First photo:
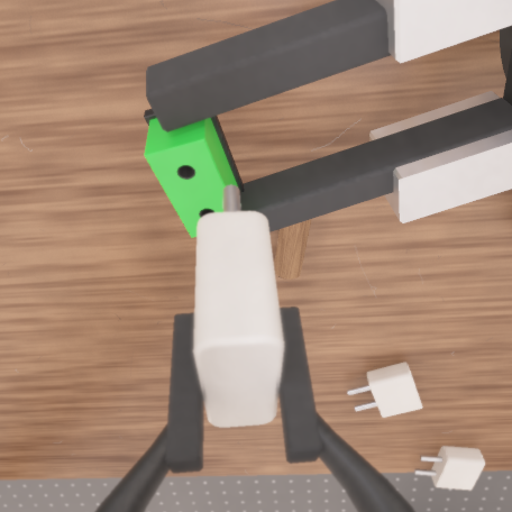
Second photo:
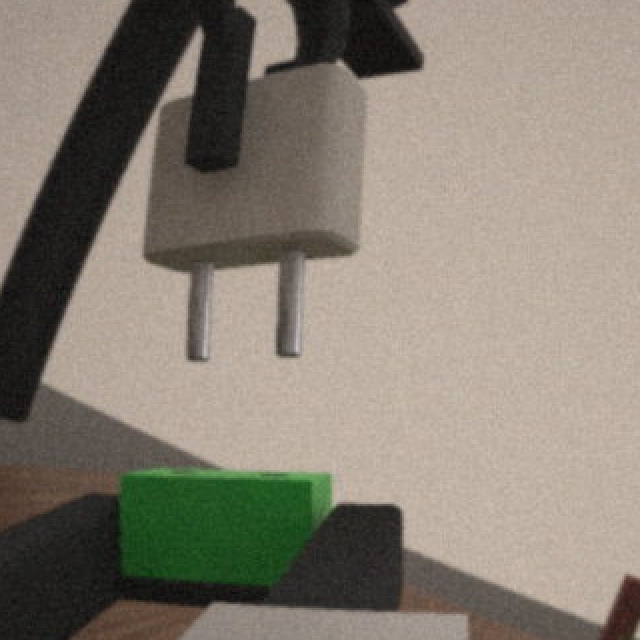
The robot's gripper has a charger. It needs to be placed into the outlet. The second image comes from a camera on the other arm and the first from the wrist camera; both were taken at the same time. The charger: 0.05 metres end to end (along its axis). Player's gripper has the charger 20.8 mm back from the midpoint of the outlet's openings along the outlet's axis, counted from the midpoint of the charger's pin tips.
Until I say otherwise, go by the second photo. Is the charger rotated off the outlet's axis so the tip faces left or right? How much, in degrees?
0 degrees
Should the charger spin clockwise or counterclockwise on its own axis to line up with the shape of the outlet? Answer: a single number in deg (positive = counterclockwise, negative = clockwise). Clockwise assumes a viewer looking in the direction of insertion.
15
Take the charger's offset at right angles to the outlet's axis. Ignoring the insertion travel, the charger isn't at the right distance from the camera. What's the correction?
Move it farther from the camera.
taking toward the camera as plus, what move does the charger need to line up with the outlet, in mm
-14.5 mm
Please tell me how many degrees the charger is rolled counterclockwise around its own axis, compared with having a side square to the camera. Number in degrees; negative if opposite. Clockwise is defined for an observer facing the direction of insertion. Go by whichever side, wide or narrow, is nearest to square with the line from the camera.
-33
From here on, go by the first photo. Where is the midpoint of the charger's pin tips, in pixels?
(232, 216)
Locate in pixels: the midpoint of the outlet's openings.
(197, 194)
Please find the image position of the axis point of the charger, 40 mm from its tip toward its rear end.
(238, 347)
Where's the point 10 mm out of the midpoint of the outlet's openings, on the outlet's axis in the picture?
(196, 216)
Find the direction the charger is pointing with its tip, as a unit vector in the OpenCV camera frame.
[-0.08, -0.74, 0.67]
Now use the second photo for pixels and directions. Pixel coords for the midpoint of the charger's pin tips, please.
(240, 359)
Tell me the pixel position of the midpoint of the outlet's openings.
(227, 473)
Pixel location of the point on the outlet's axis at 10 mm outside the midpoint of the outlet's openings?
(228, 421)
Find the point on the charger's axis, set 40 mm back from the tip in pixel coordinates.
(255, 143)
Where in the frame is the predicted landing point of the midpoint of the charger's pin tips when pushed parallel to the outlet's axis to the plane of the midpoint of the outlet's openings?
(238, 479)
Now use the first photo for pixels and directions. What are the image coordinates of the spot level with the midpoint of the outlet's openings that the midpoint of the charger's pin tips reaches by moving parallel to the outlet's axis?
(229, 168)
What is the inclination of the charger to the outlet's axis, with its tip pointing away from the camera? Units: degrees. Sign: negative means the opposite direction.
0
